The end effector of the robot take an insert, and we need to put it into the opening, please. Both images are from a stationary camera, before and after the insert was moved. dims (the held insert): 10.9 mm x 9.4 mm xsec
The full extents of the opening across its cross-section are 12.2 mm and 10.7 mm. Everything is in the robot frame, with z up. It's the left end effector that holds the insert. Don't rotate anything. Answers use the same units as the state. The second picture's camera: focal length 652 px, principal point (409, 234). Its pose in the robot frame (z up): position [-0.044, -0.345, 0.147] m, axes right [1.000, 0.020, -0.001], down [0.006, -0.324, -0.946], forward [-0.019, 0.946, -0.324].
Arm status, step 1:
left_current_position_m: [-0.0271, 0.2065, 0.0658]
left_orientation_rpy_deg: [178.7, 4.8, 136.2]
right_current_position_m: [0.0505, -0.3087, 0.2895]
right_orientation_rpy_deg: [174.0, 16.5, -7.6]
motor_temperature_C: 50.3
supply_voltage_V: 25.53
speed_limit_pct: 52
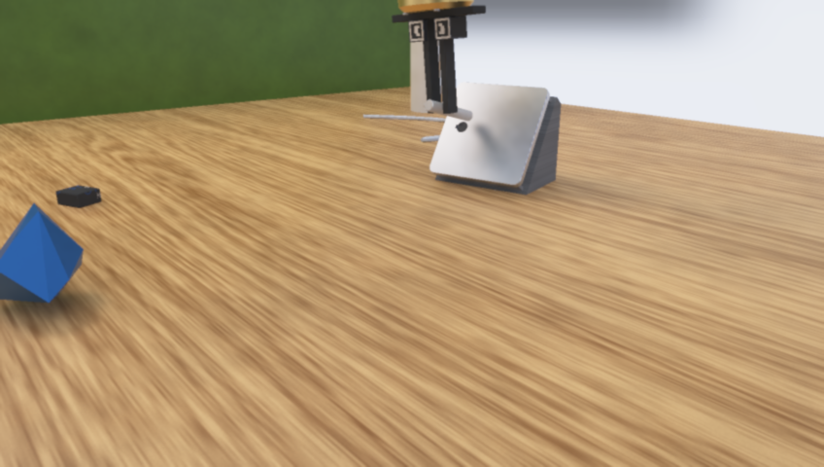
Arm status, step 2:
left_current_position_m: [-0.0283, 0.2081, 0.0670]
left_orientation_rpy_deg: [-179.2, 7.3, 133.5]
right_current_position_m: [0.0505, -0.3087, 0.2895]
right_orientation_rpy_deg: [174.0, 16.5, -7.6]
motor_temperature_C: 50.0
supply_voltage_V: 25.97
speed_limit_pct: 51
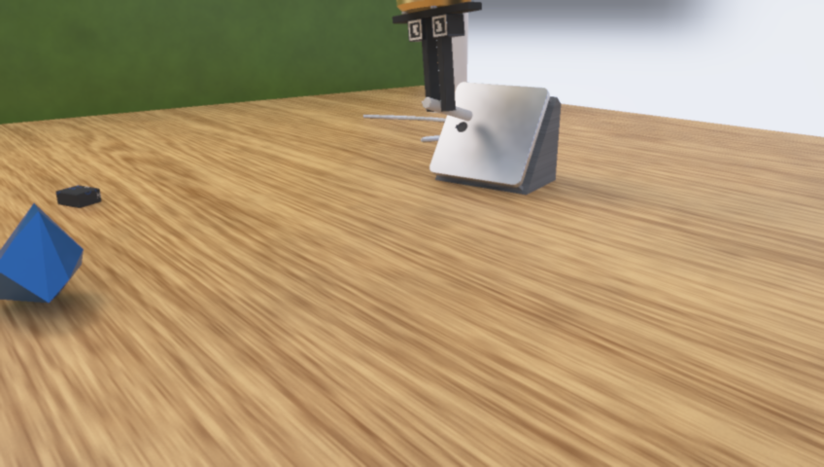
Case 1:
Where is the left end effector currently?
[-0.0283, 0.2081, 0.0670]

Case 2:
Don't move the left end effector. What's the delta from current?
[0.0000, 0.0000, 0.0000]

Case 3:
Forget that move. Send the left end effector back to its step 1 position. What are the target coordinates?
[-0.0271, 0.2065, 0.0658]
